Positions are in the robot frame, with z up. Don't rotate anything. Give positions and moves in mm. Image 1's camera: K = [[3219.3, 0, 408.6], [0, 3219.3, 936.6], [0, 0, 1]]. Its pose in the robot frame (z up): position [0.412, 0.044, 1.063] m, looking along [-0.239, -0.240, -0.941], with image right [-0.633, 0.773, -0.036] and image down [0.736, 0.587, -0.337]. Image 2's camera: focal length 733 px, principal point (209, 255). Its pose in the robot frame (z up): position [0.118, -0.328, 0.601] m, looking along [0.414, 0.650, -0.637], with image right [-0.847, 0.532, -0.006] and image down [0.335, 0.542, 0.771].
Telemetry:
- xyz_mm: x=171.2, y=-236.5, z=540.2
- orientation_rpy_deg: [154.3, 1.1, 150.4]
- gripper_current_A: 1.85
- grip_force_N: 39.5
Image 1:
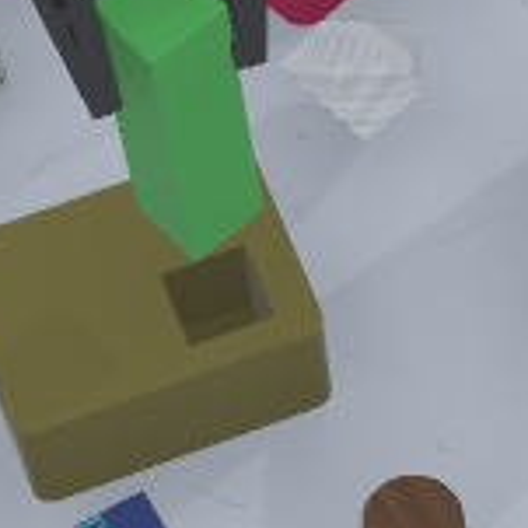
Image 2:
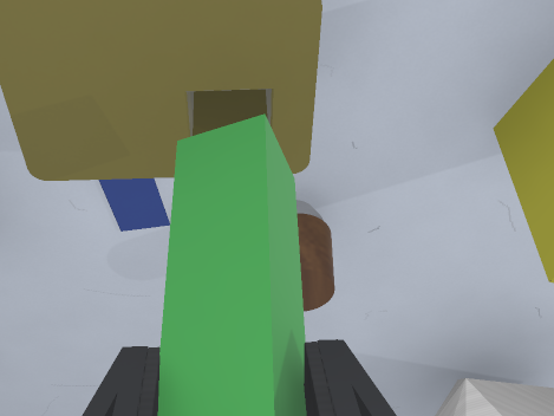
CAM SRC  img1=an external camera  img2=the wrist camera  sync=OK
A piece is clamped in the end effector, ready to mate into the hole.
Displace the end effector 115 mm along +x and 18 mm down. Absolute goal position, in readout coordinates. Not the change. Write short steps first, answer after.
Now at x=171.2, y=-236.5, z=540.2
Move by x=115.0, y=0.0, z=-18.0
x: 171.2 + 115.0 = 286.2
y: -236.5 + 0.0 = -236.5
z: 540.2 - 18.0 = 522.2
Final answer: x=286.2, y=-236.5, z=522.2
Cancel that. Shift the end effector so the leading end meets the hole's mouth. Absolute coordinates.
x=176.5, y=-230.2, z=519.9
